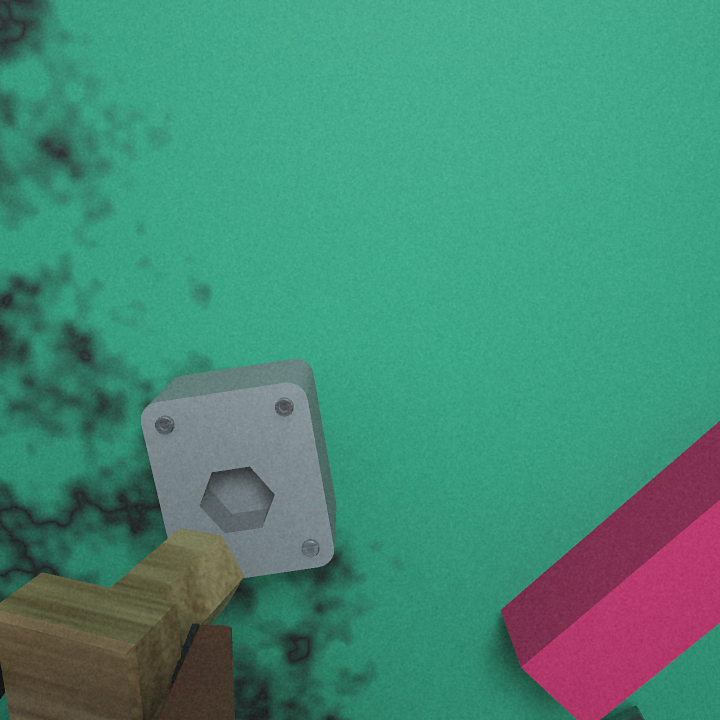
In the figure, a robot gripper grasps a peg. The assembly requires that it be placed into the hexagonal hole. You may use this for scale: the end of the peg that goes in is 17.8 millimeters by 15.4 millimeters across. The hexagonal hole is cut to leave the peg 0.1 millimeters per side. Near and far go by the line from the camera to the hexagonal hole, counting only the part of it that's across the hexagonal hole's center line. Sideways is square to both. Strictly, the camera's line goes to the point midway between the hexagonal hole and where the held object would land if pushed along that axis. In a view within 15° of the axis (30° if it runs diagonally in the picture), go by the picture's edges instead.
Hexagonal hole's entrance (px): (237, 500)
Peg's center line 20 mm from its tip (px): (140, 630)
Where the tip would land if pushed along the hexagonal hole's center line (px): (231, 498)
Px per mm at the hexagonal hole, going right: 4.3
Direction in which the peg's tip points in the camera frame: [0.33, -0.26, 0.91]
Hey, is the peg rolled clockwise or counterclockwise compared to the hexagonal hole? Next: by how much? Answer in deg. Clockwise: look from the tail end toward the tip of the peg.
9° clockwise
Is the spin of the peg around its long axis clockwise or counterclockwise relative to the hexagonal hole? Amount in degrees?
9° clockwise
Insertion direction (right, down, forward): [-0.01, -0.22, 0.98]
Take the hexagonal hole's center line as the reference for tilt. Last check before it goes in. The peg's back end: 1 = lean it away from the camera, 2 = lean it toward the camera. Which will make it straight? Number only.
2
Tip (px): (203, 567)
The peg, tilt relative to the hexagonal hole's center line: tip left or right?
Right
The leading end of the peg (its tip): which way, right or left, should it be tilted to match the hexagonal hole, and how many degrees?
Left, 17°
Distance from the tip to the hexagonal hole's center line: 1.5 mm
